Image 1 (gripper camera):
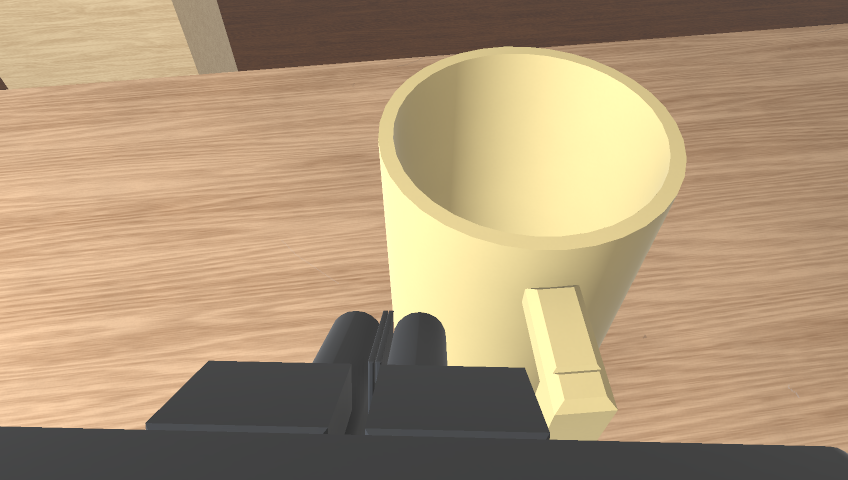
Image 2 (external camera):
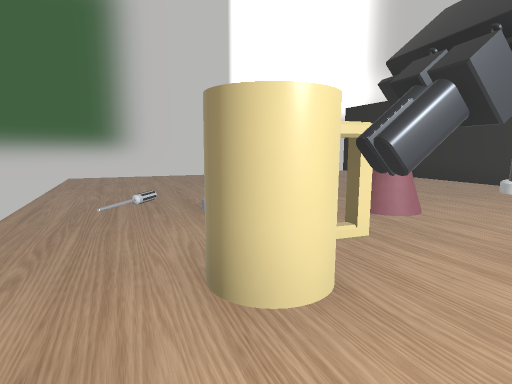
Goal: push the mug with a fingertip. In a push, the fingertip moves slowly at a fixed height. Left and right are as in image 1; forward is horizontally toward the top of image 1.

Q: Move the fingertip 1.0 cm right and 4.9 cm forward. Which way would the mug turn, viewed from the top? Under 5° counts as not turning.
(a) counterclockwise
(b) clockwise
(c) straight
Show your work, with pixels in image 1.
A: The push goes from (388, 358) to (429, 202).
In image 1, it goes mostly up.
The center of mass is at (507, 286). Projected to the push's height, it's at (517, 236).
The push's line passes left of the center of mass.
Pushing up, left of the center of mass, turns it clockwise.
Answer: b

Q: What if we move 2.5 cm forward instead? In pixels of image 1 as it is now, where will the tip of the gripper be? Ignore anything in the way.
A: (392, 269)
